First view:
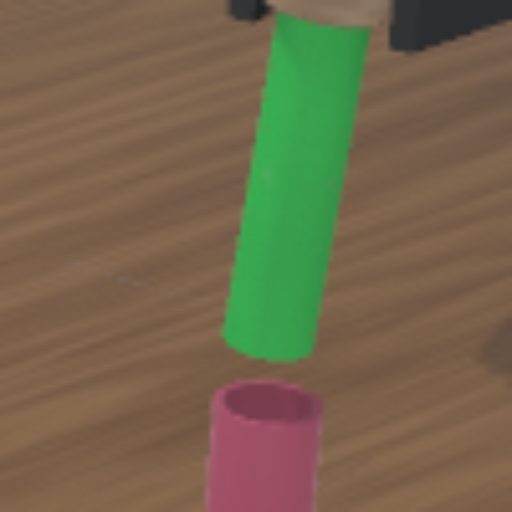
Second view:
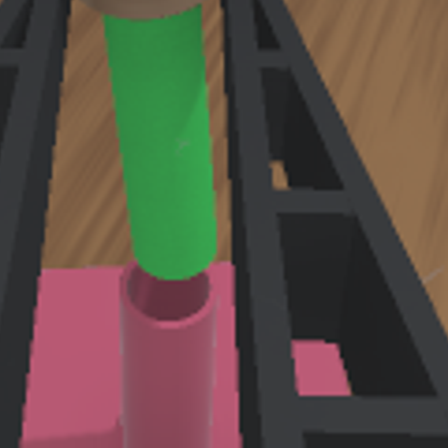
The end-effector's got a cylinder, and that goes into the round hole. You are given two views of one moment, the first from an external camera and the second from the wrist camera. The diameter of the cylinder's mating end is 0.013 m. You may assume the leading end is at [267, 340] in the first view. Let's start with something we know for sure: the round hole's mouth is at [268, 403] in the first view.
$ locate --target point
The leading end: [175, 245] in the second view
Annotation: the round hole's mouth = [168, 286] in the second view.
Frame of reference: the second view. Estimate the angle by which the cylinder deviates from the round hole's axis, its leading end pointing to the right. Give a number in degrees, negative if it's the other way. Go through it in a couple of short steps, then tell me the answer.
Leading end at [175, 245]
30 mm back along its center line: [160, 99]
If it were straight, that would be at [177, 97]
The difference has a component of 16.9 px to the left
At about 7.2 px/mm, that's 16.9 / 7.2 = 2.3 mm
Its back end leans asin(2.3 / 30) = 4° that way, so its leading end points to the right
Answer: 4

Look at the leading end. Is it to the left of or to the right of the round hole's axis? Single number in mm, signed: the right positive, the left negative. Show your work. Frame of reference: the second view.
Leading end at [175, 245], round hole at [168, 286]
Gap along the axis ≈ 9.5 mm
Pushed straight in, it lands at [174, 286]
Its miss has a component of 6.1 px to the right
Scale that way ≈ 6.31 px/mm
Offset = 6.1 / 6.31 = 1.0 mm
Answer: 1.0

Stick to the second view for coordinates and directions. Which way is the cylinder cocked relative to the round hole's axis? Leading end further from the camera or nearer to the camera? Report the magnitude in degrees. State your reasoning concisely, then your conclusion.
If it were straight, the cylinder would be seen about 41° from end-on
It's seen about 41° from end-on
Its back end leans 41 - 41 = 0°
Answer: 0 deg
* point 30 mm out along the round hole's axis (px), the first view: [286, 207]
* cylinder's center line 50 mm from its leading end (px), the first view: [325, 11]
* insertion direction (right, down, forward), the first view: [-0.07, 0.92, 0.38]
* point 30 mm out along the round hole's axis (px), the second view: [169, 147]
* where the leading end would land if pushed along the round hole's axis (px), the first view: [262, 401]
